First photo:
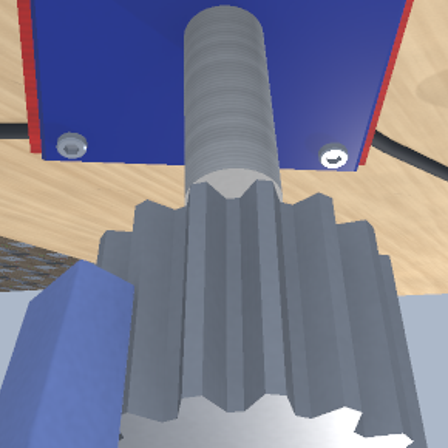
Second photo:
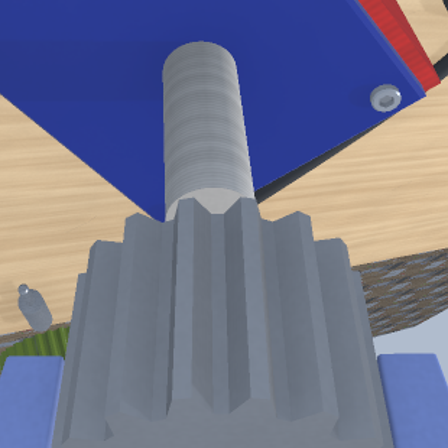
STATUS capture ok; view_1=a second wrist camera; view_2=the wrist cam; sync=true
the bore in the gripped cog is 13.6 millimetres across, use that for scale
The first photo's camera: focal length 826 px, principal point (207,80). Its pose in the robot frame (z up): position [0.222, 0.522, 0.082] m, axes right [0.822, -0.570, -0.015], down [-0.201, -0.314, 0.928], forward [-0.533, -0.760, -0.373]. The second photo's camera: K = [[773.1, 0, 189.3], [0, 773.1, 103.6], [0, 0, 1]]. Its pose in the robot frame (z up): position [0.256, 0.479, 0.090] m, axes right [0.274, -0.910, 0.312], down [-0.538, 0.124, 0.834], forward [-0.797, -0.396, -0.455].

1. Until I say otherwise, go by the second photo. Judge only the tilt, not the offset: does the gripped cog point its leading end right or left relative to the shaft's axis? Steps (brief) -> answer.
Leading end at (218,294)
10 mm back along its center line: (219,368)
If it were straight, that would be at (224,368)
The difference has a component of 4.7 px left
At about 9.05 px/mm, that's 4.7 / 9.05 = 0.5 mm
Its tail end leans asin(0.5 / 10) = 3° that way, so its leading end points right
Answer: Right

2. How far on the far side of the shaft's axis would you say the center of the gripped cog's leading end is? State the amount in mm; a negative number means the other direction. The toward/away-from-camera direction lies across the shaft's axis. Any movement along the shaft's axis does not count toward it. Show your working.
The second photo: leading end at (218,294), shaft at (211,219)
The first photo: leading end at (239,284), shaft at (233,201)
Let g be the gap along the axis, d the offset away from the second photo's camera, and s the offset to the right in the second photo
s ≈ 0.1 mm
In the second photo it looks 8.9 mm out along the axis: 0.74 g + 0.67 d = 8.9
In the first photo it looks 0.1 mm across the axis (right is positive): -0.67 d + 0.75 s = 0.1
Solving: g = 12.1 mm, d = 0.0 mm
Answer: 0.0
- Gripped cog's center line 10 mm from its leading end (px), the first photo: (241,363)
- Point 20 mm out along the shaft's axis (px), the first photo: (242,347)
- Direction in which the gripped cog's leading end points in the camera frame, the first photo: [0.01, -0.63, 0.77]
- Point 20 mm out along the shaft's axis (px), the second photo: (221,352)
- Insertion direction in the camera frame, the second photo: [-0.04, -0.63, 0.77]
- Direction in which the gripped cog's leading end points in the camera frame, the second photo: [0.01, -0.63, 0.77]
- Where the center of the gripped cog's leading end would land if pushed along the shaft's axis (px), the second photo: (212,219)
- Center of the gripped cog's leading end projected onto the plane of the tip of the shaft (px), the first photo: (234,202)

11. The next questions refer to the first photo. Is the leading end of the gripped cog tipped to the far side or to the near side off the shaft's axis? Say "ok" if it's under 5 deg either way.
ok
